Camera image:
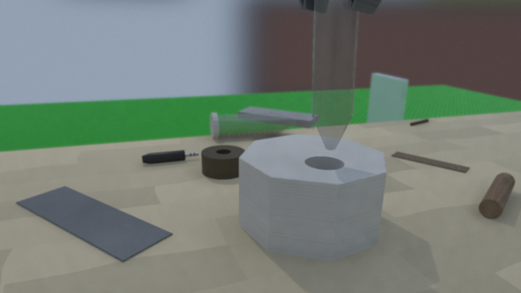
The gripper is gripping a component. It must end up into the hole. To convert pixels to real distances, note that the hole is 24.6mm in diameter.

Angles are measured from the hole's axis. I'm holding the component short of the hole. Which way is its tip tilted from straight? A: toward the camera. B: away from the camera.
B

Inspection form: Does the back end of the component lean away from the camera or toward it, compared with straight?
The back end leans 3° toward the camera.

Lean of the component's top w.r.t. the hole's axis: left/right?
Left

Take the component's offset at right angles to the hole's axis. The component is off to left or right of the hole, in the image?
Right

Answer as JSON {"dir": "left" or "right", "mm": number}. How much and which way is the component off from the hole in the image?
{"dir": "right", "mm": 3.1}
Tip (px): [330, 148]
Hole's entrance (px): [324, 162]
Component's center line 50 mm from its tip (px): [334, 66]
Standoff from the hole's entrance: 9.6 mm
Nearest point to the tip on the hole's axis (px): [325, 148]
